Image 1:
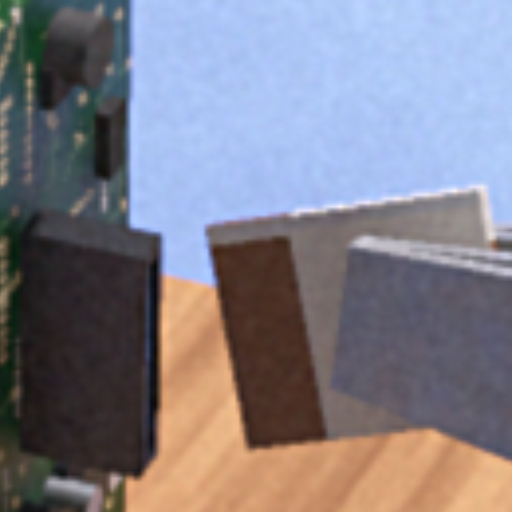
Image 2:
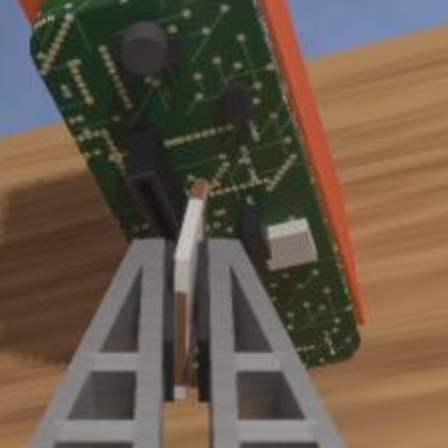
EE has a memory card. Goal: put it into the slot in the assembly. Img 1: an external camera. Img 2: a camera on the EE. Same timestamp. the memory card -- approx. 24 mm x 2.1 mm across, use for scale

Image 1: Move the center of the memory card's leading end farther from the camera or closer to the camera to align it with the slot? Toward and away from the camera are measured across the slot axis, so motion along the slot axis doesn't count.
closer
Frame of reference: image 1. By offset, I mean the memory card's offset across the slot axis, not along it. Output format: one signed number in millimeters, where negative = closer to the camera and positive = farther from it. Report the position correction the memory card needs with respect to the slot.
-5
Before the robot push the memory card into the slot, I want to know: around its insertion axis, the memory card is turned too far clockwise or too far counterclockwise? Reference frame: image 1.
Too far clockwise
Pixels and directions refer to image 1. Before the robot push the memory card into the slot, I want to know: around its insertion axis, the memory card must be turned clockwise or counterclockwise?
Counterclockwise
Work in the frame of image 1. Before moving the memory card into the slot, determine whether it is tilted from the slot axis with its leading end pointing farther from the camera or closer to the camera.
farther
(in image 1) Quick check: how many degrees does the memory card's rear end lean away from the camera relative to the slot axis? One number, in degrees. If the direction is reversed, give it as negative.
-12
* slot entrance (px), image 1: [153, 358]
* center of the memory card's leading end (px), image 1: [228, 337]
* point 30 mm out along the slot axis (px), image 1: [424, 421]
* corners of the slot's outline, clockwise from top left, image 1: [159, 253], [155, 450], [146, 462], [150, 264]
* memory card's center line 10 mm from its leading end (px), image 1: [313, 326]
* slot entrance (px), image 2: [164, 228]
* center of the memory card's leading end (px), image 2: [199, 241]
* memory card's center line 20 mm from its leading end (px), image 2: [188, 293]
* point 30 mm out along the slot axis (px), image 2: [163, 357]
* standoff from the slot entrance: 6 mm
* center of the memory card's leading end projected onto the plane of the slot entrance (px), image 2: [199, 219]
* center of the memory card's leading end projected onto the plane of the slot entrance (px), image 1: [178, 325]
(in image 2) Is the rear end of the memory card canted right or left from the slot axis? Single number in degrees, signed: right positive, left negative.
-6
